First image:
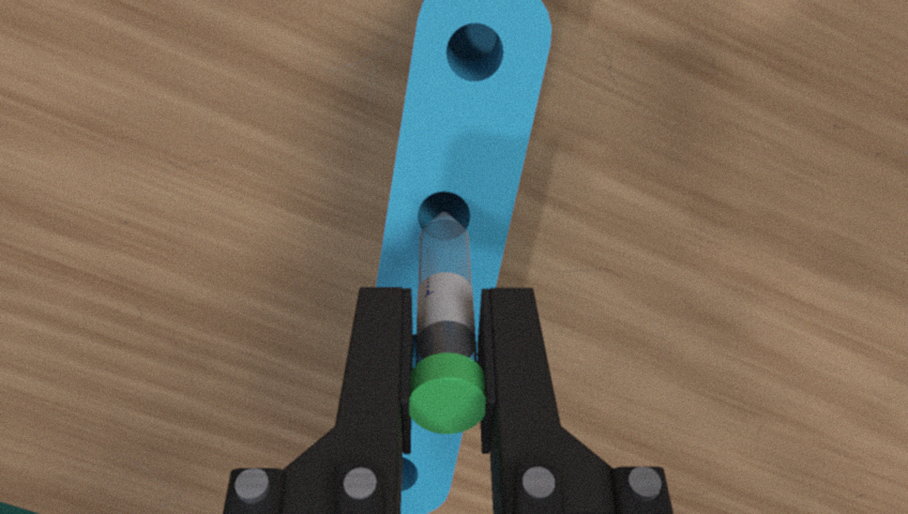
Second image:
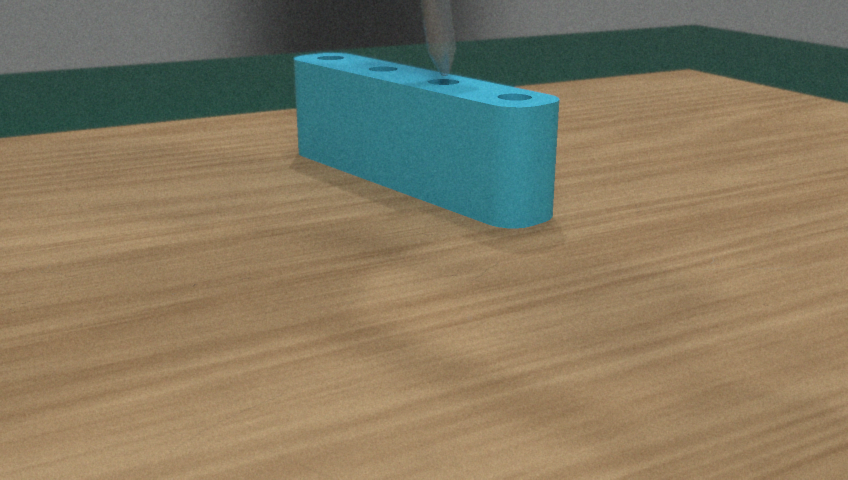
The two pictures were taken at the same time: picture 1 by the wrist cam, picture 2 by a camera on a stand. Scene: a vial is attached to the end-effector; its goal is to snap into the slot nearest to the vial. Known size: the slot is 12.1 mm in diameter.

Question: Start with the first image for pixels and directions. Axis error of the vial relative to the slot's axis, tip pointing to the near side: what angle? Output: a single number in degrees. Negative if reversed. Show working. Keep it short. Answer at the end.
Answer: If it were straight, the vial would be seen about 21° from end-on
It's seen about 31° from end-on
Its back end leans 31 - 21 = 10° to the far side, so its tip points to the near side
So: 10
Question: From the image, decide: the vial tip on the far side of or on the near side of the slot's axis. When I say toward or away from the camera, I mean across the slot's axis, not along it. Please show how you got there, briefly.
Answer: The first image: tip at [443, 217], slot at [444, 216]
The second image: tip at [445, 75], slot at [443, 81]
Let g be the gap along the axis, d the offset away from the first image's camera, and s the offset to the right in the first image
s ≈ -0.1 mm
In the first image it looks 0.2 mm out along the axis: 0.35 g + 0.94 d = 0.2
In the second image it looks 2.4 mm out along the axis: 0.98 g + 0.11 d - 0.14 s = 2.4
Solving: g = 2.5 mm, d = -0.7 mm
So: near side
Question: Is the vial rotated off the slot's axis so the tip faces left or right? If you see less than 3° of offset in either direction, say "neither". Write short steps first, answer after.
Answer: Tip at [443, 217]
50 mm back along its center line: [446, 368]
If it were straight, that would be at [442, 324]
The difference has a component of 5.1 px right
At about 5.92 px/mm, that's 5.1 / 5.92 = 0.9 mm
Its back end leans asin(0.9 / 50) = 1° that way, so its tip points left
So: neither
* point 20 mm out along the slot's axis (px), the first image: [443, 250]
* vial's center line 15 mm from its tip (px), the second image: [439, 35]
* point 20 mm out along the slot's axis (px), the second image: [444, 27]
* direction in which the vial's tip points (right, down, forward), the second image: [0.15, 0.96, 0.25]
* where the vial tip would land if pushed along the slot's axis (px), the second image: [445, 82]
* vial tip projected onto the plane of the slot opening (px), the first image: [443, 213]
